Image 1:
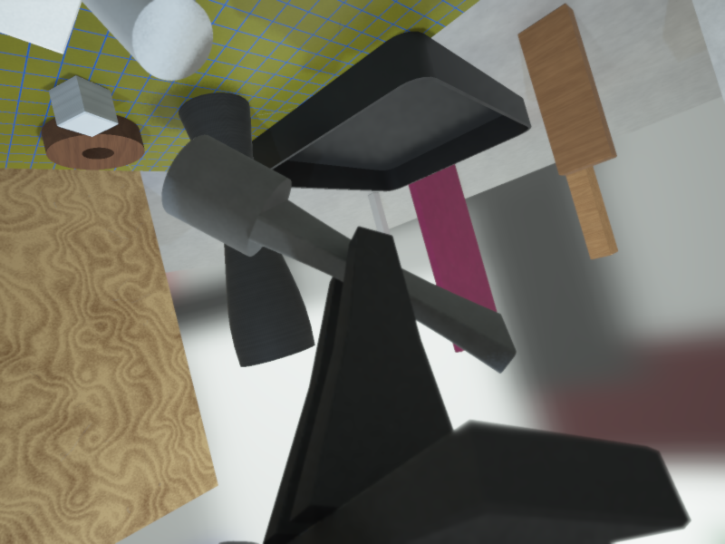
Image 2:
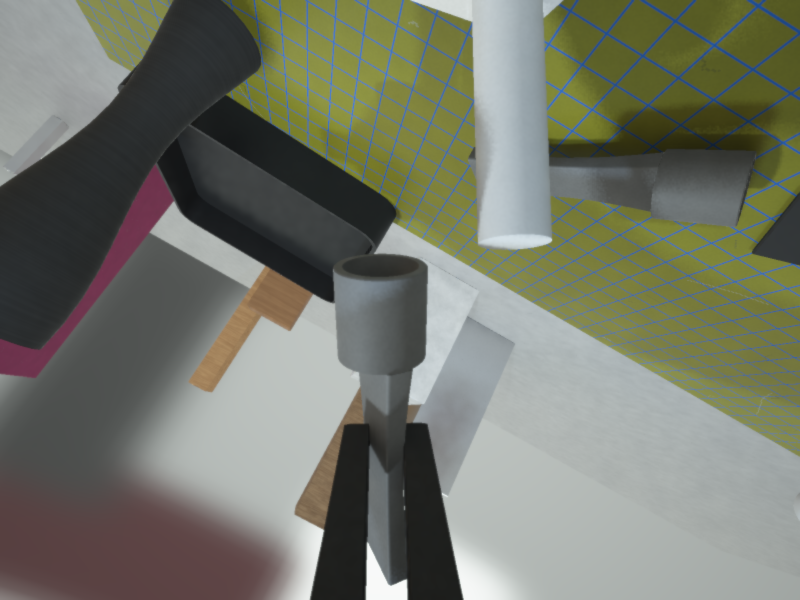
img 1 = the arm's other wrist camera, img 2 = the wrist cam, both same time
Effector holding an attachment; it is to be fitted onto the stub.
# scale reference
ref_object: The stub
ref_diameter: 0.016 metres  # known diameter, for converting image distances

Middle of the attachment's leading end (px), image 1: [189, 175]
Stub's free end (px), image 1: [175, 40]
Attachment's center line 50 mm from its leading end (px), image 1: [371, 272]
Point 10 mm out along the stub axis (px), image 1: [204, 70]
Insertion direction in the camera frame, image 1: [-0.66, -0.70, 0.28]
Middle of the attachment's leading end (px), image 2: [380, 265]
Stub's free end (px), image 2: [514, 242]
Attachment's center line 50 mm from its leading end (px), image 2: [383, 448]
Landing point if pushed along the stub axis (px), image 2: [380, 245]
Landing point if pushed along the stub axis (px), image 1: [179, 163]
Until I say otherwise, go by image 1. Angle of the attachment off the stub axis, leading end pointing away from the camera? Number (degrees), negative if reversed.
-16.7
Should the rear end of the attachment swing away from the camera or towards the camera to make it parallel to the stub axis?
Towards
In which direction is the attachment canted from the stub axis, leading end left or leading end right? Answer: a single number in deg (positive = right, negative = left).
-19.5
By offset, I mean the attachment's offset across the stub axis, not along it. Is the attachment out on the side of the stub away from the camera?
Yes
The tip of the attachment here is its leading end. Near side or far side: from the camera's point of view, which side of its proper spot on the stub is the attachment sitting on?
Far side
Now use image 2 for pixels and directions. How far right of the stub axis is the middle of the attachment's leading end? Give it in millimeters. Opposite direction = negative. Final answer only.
-30
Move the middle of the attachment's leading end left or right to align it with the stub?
Right
